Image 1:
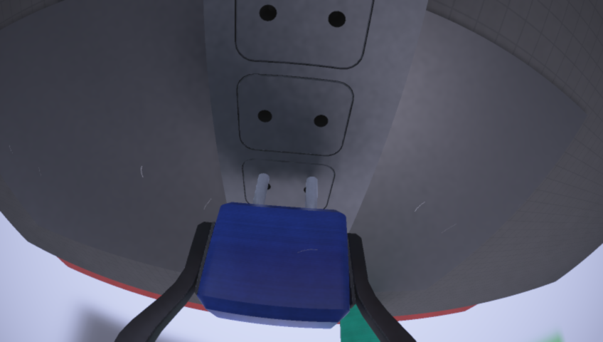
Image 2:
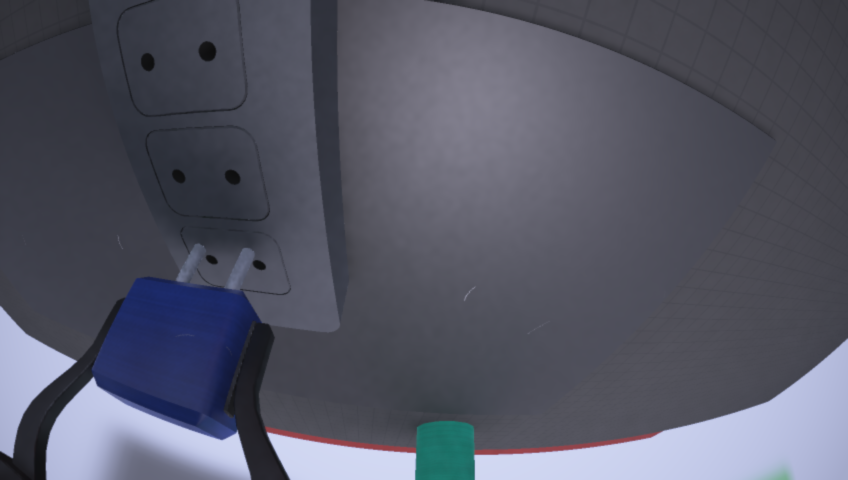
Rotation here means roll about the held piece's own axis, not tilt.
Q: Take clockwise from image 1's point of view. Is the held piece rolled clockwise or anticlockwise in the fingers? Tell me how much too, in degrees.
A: 4° anticlockwise

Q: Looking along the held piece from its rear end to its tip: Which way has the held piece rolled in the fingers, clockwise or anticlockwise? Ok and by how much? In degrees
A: 4° anticlockwise

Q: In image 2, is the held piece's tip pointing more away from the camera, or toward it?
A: away
